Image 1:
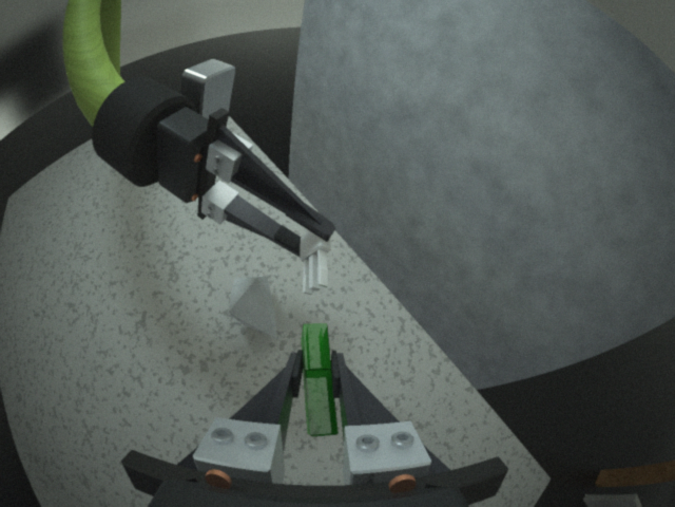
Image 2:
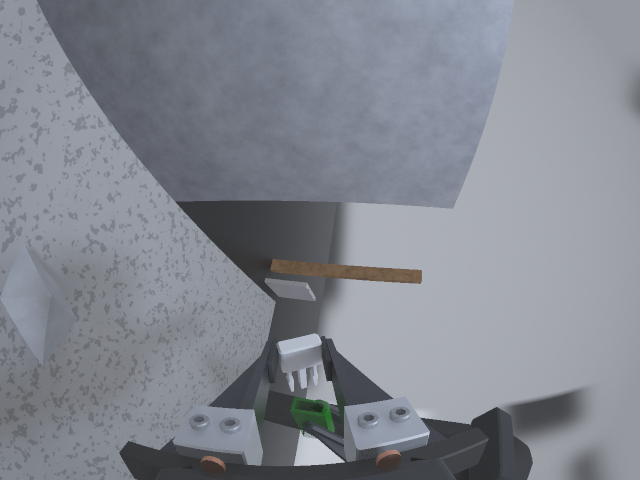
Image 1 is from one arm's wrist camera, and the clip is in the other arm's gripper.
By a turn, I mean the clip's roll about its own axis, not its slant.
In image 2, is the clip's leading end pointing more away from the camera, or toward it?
Away
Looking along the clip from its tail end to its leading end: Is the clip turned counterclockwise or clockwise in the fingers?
Counterclockwise
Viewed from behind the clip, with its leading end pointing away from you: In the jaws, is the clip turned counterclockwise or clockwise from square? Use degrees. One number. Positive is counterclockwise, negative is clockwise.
15
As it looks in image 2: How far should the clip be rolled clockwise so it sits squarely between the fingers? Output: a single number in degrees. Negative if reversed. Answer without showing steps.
15
